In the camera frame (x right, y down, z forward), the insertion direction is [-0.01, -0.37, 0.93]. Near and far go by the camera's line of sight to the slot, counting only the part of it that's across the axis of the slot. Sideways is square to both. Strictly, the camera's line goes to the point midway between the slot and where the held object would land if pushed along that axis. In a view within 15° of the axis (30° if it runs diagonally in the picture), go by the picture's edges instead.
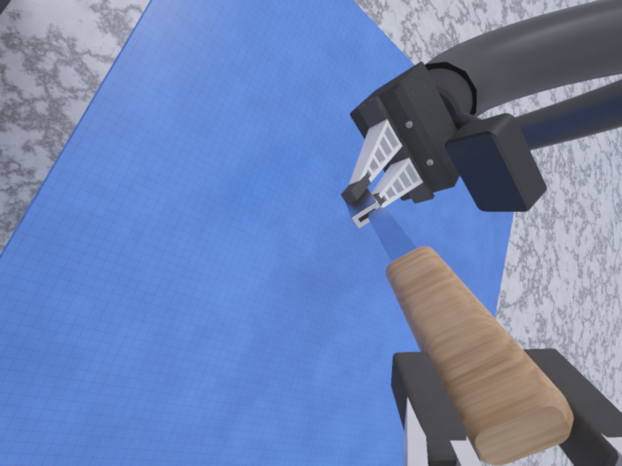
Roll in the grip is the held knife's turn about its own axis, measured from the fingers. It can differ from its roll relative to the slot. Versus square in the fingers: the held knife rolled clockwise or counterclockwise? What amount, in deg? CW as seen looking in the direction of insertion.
30° counterclockwise

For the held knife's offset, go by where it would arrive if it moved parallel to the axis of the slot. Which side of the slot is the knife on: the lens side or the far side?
the lens side

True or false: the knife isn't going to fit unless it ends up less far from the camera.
False
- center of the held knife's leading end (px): (375, 210)
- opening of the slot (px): (367, 215)
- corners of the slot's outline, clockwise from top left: (357, 218), (374, 207), (377, 211), (360, 222)
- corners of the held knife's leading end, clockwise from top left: (369, 213), (380, 206), (381, 208), (370, 214)
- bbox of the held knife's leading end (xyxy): [369, 206, 381, 214]
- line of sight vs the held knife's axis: 20°
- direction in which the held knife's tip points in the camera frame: [0.00, -0.35, 0.94]
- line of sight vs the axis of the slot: 21°
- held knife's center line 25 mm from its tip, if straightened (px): (384, 225)
